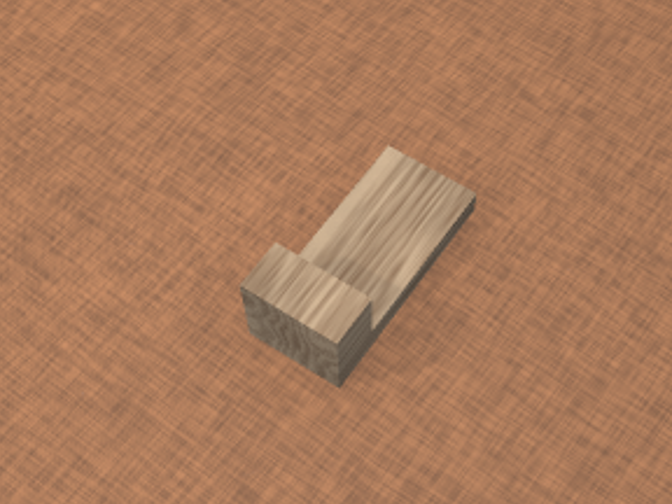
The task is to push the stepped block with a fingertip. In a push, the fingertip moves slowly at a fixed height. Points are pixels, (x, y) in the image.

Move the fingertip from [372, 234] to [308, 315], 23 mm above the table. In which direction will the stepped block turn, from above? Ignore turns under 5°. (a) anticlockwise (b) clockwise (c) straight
c
